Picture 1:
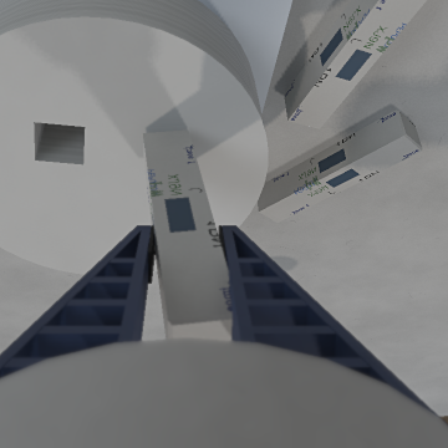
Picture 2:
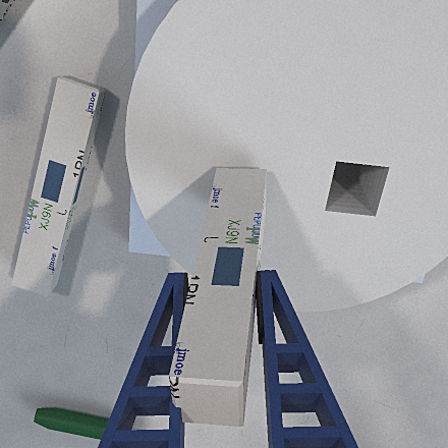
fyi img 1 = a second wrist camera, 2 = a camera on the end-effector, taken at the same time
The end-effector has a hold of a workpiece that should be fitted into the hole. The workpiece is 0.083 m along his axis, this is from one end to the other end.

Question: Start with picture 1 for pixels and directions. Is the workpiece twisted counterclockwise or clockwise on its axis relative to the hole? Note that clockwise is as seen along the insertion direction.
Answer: Counterclockwise
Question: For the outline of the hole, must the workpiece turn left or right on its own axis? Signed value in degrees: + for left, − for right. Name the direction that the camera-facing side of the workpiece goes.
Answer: -8
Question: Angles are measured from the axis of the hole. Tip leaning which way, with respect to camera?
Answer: Away from the camera.
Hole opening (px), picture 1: (59, 144)
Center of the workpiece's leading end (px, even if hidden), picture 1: (166, 150)
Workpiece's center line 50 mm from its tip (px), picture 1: (184, 245)
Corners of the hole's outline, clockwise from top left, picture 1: (33, 122), (85, 126), (83, 164), (35, 160)
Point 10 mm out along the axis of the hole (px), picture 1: (55, 163)
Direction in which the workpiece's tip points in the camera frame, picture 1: [-0.13, -0.49, 0.86]
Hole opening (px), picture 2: (356, 189)
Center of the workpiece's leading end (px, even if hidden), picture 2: (242, 188)
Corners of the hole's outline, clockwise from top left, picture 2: (336, 161), (389, 167), (375, 216), (324, 210)
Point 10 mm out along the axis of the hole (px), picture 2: (362, 202)
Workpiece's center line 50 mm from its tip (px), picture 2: (224, 297)
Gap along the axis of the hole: 1.9 mm
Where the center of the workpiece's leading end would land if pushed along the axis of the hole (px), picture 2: (241, 186)
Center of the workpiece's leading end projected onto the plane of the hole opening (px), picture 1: (166, 146)
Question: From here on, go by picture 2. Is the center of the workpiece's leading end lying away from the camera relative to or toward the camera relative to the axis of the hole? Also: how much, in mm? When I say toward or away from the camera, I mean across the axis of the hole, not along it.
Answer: Toward, 11.2 mm
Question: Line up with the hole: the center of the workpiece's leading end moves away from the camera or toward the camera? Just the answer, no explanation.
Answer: Away
